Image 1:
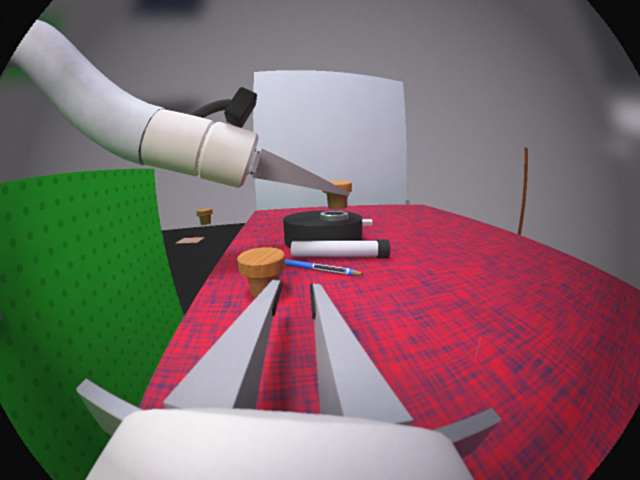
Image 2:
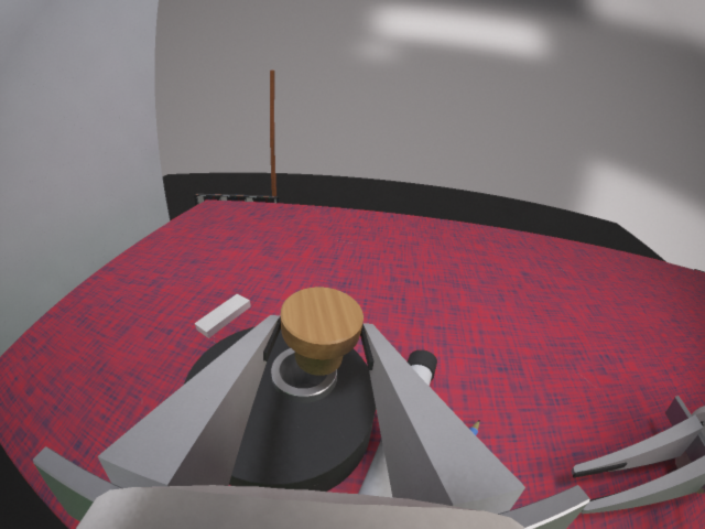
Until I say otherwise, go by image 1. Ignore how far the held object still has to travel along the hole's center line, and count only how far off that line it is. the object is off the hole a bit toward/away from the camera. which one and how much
toward, 7.8 mm

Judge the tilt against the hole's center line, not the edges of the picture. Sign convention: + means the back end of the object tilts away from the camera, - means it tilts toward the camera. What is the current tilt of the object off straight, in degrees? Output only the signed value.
-6

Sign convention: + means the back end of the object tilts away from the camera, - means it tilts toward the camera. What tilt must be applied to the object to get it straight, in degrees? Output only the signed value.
+6

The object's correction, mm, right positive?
-5.2 mm
